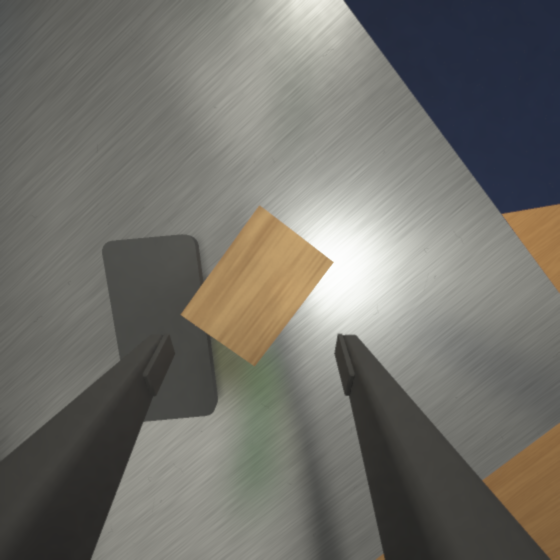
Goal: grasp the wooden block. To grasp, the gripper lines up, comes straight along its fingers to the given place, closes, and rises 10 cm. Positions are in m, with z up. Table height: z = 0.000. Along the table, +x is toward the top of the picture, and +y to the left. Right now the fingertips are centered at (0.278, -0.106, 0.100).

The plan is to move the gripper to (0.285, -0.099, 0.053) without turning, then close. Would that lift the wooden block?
Yes

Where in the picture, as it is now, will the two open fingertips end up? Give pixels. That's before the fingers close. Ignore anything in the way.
(191, 305) and (306, 306)

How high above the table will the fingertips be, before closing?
0.053 m

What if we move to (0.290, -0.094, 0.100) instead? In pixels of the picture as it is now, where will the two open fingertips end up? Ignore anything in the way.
(143, 317) and (308, 317)

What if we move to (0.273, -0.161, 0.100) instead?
(295, 352) and (456, 352)

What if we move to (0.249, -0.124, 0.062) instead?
(230, 366) and (349, 366)
